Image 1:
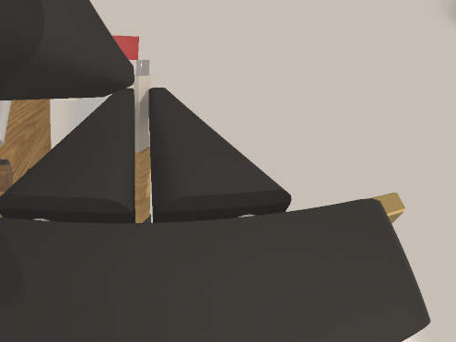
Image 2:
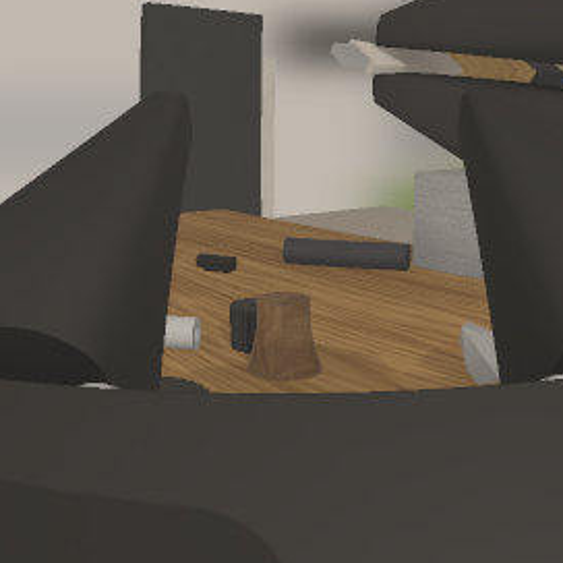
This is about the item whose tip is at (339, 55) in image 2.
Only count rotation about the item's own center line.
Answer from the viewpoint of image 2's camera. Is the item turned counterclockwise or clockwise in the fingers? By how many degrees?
Clockwise, 29.2°
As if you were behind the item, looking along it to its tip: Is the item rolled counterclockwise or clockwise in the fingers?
Counterclockwise
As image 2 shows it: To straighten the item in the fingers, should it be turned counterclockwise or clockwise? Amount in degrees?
Counterclockwise, 29.2°
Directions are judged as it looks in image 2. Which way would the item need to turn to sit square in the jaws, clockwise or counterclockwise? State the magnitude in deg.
Counterclockwise, 29.2°
